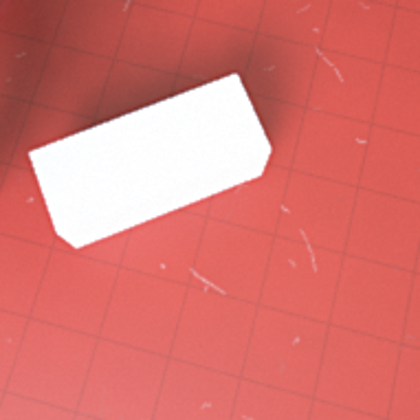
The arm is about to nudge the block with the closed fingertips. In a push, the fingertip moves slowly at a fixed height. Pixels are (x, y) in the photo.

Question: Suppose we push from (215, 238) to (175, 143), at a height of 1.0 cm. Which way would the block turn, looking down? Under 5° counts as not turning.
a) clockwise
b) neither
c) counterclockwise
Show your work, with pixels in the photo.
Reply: In the photo, it goes mostly up.
The center of mass is at (153, 164). Projected to the push's height, it's at (154, 170).
The push's line passes right of the center of mass.
Pushing up, right of the center of mass, turns it counterclockwise.
Answer: c
